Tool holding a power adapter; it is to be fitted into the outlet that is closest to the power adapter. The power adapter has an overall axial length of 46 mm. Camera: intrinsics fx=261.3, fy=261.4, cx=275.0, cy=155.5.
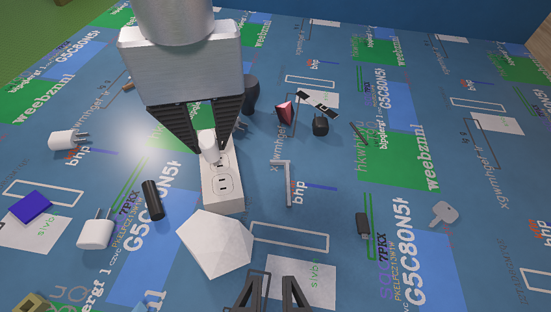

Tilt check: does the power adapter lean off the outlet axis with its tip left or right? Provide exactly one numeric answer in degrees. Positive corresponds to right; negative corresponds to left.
+7
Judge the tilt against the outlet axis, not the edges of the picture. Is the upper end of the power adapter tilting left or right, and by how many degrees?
Left, 7 degrees
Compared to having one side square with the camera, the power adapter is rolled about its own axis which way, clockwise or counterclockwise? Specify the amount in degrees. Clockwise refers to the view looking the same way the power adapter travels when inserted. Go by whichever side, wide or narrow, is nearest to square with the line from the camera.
12 degrees clockwise
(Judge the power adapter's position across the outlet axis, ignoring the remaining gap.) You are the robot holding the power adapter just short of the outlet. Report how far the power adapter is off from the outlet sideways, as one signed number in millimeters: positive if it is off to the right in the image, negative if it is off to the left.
-4.1 mm
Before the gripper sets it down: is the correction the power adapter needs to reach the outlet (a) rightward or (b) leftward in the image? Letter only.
a
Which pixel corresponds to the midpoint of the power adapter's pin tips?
(216, 161)
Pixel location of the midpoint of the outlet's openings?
(219, 162)
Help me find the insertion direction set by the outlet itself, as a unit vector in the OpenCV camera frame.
[-0.05, 0.63, 0.78]
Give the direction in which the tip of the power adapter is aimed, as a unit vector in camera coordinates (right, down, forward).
[0.07, 0.60, 0.80]
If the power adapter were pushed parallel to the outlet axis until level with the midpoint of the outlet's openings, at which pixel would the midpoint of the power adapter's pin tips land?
(216, 162)
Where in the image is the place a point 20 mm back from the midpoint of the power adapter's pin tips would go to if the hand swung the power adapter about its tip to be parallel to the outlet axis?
(214, 151)
